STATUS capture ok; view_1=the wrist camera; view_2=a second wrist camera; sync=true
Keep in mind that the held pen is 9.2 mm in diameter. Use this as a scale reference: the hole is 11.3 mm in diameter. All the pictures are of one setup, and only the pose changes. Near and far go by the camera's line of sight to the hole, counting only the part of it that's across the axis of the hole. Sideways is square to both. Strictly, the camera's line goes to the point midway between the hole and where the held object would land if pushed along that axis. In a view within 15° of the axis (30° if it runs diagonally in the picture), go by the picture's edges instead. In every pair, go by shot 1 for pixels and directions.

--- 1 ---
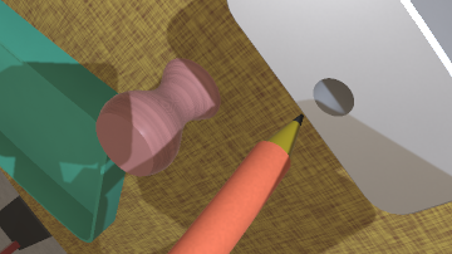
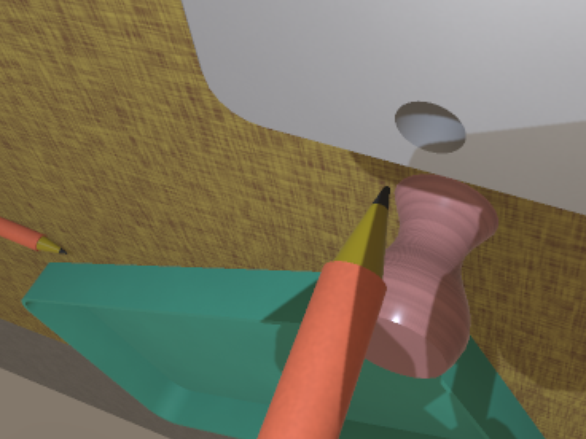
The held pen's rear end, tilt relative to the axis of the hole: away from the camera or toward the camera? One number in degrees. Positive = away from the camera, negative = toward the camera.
4
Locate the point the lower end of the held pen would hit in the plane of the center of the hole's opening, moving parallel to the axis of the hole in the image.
x=320, y=92
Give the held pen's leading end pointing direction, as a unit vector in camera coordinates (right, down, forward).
[0.53, -0.45, 0.72]

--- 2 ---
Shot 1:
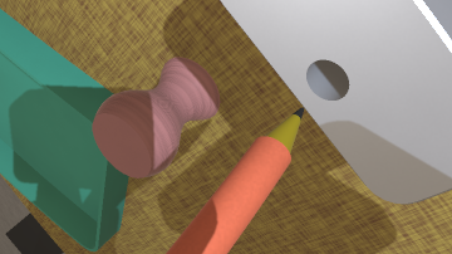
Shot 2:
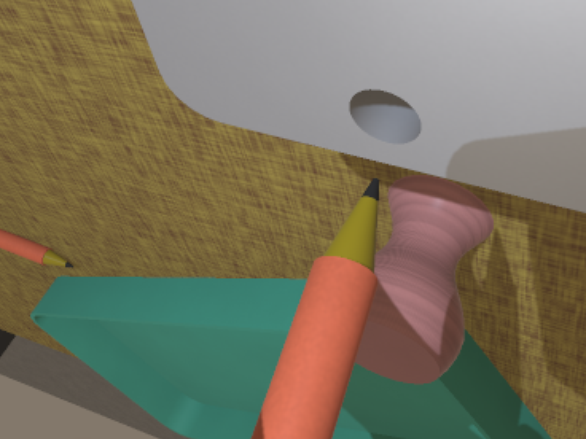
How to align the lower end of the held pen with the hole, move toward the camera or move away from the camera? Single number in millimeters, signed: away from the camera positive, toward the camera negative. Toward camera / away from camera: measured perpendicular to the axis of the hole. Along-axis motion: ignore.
-5.3
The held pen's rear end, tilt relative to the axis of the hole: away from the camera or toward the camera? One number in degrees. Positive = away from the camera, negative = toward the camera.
6
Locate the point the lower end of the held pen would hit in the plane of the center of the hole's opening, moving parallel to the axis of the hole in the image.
x=315, y=92
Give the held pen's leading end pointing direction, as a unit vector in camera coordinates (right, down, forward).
[0.53, -0.48, 0.70]
